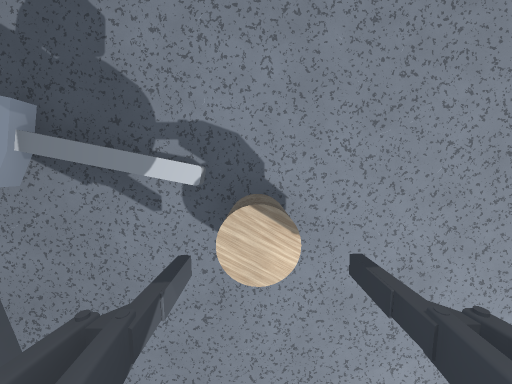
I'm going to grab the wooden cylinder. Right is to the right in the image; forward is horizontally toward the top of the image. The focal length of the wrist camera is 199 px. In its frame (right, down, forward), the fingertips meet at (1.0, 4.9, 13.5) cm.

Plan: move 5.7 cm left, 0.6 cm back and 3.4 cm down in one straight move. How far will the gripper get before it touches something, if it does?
About 3.9 cm

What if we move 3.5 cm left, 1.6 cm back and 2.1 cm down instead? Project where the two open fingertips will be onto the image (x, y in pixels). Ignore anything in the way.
(156, 272) and (291, 270)

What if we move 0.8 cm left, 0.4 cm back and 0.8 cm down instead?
(184, 265) and (332, 264)
